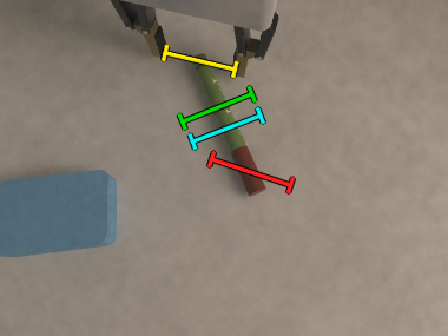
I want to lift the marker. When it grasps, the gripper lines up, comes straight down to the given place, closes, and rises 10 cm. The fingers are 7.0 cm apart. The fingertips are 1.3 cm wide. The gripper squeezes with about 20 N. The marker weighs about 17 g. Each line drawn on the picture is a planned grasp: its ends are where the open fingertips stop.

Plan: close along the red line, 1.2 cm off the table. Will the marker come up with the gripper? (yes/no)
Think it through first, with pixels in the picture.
Open fingertips: (211, 159) and (290, 185)
Way in: clear.
The fingers overlap it by 0.4 cm from their tips.
They meet a corner or a slope.
That's too steep for friction to hold.
Answer: no
